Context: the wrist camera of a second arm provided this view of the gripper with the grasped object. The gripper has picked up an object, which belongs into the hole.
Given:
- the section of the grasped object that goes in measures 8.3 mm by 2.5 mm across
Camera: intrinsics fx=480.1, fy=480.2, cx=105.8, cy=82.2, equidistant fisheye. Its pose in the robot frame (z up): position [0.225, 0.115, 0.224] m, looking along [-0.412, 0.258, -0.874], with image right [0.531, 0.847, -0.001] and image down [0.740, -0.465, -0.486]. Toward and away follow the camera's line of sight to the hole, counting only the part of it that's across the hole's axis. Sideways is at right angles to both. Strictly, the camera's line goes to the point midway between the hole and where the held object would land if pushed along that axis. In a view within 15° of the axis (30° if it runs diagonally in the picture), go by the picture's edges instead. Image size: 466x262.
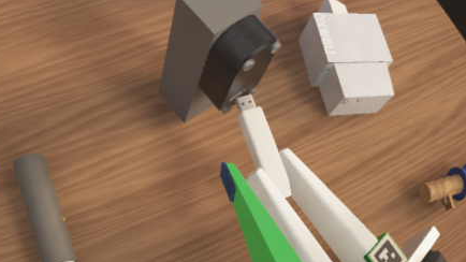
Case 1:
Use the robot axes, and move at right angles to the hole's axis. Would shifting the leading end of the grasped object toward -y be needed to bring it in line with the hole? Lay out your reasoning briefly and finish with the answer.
Move to the right ≈ -1.2 mm, along [-0.02, 0.87, 0.48]
Move away from the viewer ≈ -2.7 mm, along [-0.01, 0.48, -0.87]
y: -1.2 × 0.87 + -2.7 × 0.48 = -2.3 mm
Final answer: yes

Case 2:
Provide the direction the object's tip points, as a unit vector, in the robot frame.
[-0.95, 0.28, 0.11]

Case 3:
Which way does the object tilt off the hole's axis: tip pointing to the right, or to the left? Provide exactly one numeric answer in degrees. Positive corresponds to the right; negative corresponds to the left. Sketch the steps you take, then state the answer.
Tip at (242,96)
30 mm back along its center line: (267,160)
If it were straight, that would be at (286,149)
The difference has a component of 22.1 px to the left
At about 2.36 px/mm, that's 22.1 / 2.36 = 9.4 mm
Its tail end leans asin(9.4 / 30) = 18° that way, so its tip points to the right
Final answer: +18

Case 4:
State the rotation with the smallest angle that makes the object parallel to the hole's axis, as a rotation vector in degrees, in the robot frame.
[0, -6, 17]

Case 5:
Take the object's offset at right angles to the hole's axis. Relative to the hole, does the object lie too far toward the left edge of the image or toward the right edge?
It lies too far toward the right edge.

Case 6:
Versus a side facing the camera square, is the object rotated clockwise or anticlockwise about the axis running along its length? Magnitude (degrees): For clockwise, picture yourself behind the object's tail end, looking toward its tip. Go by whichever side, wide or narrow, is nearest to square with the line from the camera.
clockwise, 26°

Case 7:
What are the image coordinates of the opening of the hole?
(237,94)

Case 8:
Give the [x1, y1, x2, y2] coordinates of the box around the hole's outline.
[229, 89, 245, 100]

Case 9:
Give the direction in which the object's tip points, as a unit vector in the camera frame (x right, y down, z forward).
[-0.27, -0.89, 0.37]

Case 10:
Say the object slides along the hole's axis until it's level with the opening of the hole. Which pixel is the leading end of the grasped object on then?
(240,94)
